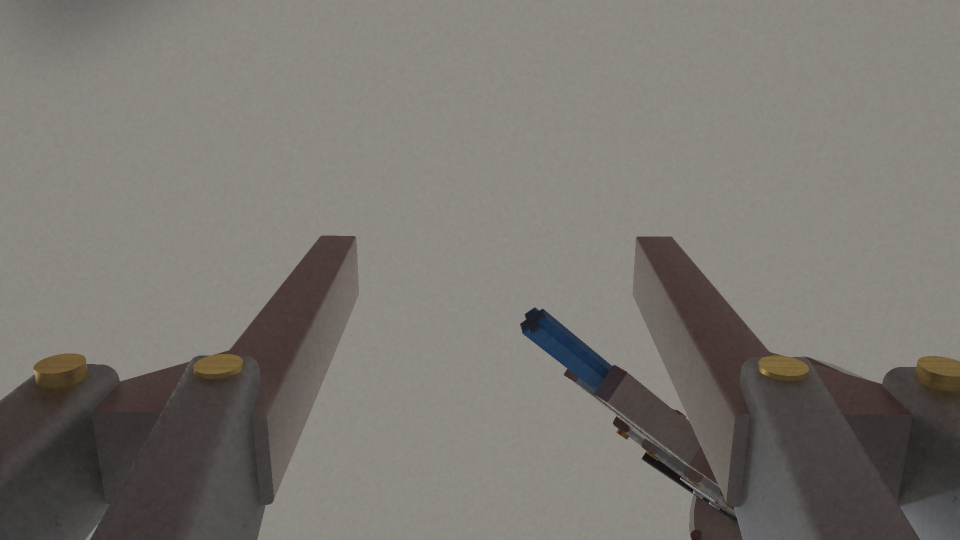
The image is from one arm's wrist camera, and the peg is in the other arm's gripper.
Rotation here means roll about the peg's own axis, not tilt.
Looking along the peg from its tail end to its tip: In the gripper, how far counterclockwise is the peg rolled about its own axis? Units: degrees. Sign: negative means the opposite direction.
31.3

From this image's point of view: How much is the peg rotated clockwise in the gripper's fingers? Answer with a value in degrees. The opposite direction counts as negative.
31.3

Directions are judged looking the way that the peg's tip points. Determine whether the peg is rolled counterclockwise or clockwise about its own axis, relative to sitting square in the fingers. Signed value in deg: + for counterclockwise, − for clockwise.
31.3

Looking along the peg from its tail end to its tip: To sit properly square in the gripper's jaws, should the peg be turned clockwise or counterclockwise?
Clockwise

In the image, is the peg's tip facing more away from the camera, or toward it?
Toward
